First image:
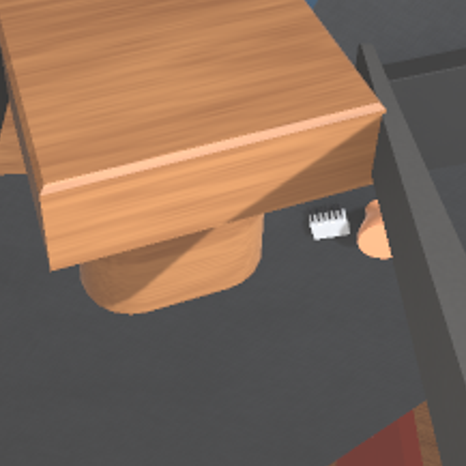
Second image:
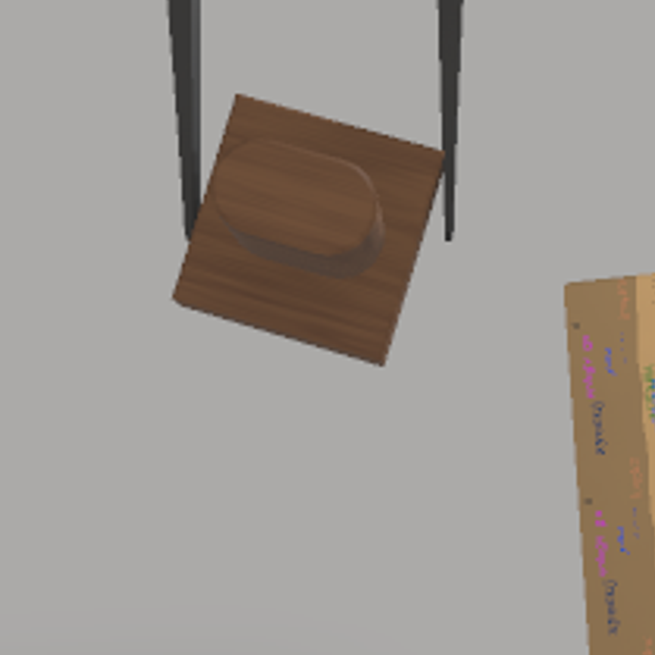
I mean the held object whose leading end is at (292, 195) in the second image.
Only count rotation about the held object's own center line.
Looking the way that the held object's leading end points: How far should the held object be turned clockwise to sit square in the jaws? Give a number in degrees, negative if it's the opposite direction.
18
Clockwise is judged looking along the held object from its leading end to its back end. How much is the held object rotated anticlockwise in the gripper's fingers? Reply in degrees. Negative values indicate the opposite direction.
-18
